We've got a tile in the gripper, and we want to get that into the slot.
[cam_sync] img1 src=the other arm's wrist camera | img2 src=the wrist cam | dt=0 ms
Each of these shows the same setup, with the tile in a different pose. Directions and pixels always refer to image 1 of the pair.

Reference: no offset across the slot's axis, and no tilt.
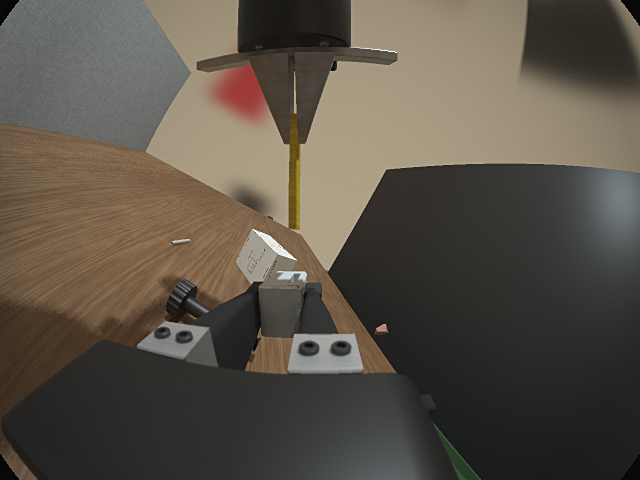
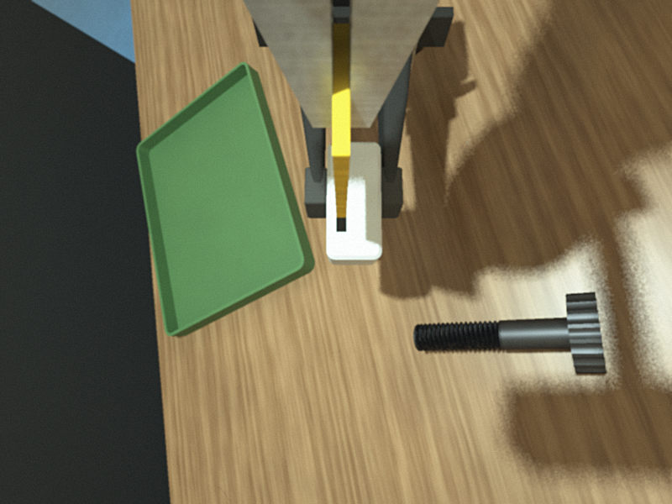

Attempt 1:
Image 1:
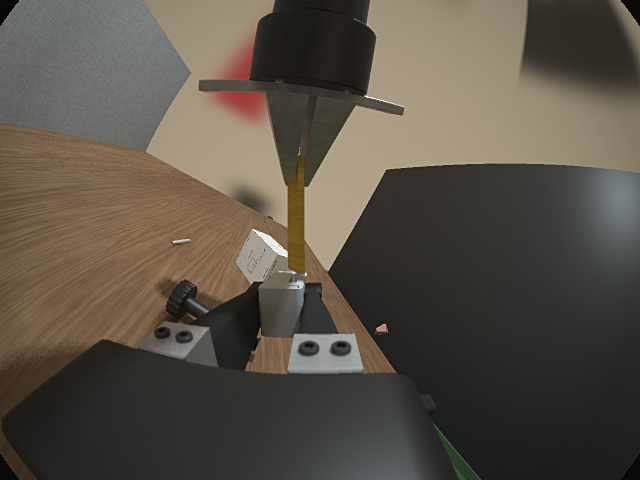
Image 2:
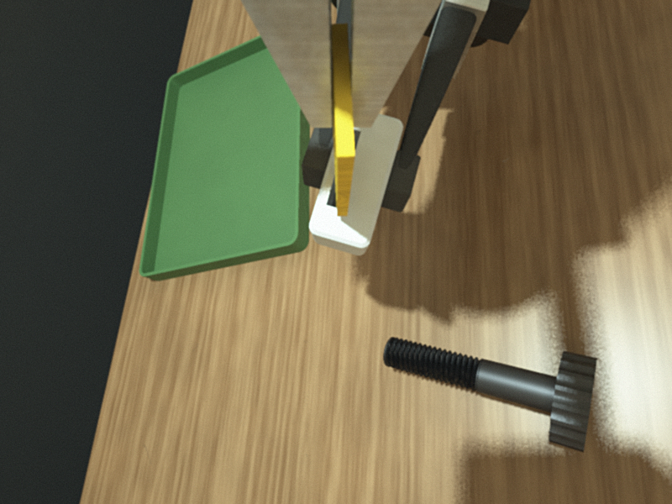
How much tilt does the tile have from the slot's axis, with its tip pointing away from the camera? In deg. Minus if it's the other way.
-0.3

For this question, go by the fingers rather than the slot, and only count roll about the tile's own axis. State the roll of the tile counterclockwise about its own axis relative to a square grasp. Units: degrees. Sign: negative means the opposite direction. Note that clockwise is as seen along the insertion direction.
2.8
